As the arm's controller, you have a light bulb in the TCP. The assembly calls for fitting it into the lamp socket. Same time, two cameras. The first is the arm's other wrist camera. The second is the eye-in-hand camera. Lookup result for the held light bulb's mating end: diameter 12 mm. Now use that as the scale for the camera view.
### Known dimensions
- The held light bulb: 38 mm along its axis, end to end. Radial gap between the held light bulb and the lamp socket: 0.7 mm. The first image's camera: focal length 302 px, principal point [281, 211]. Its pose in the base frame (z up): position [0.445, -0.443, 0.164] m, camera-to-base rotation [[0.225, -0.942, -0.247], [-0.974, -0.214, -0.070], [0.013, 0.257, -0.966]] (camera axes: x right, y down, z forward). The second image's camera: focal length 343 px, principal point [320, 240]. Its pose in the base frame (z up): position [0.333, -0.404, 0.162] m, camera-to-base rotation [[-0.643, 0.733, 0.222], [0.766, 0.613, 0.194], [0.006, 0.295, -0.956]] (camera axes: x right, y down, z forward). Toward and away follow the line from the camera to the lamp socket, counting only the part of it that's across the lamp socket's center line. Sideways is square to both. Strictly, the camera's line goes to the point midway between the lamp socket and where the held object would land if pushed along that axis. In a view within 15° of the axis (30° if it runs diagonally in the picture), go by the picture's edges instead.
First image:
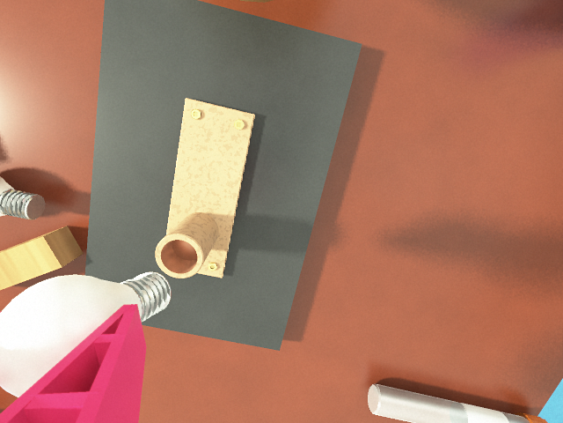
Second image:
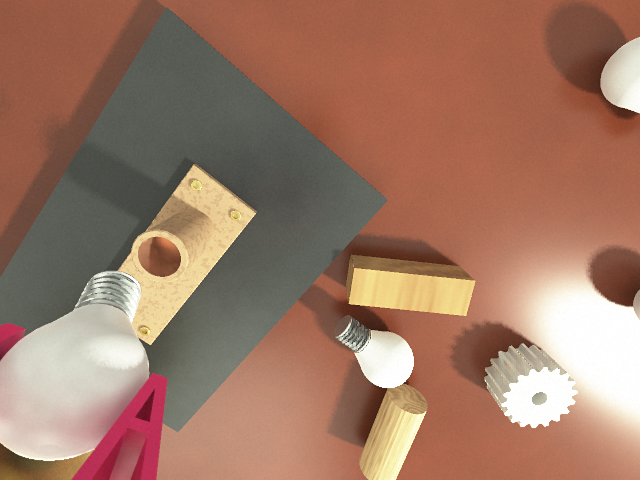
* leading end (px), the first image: [155, 290]
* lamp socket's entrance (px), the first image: [179, 257]
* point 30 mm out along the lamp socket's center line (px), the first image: [144, 301]
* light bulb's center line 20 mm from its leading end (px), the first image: [94, 320]
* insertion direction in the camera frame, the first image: [-0.01, -0.26, 0.97]
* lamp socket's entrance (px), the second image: [159, 257]
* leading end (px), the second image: [115, 288]
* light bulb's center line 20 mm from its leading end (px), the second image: [88, 354]
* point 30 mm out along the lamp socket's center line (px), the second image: [101, 302]
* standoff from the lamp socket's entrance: 23.6 mm
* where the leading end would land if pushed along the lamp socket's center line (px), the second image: [158, 255]
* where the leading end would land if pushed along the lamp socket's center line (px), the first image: [180, 257]
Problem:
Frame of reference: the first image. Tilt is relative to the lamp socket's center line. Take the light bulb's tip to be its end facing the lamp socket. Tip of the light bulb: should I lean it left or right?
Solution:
Left.
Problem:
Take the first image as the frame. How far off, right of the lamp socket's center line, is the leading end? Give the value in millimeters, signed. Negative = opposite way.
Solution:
0.5
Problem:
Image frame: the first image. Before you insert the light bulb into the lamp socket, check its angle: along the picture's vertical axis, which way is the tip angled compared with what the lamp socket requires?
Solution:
Down
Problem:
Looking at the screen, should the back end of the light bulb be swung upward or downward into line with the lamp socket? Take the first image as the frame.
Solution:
downward
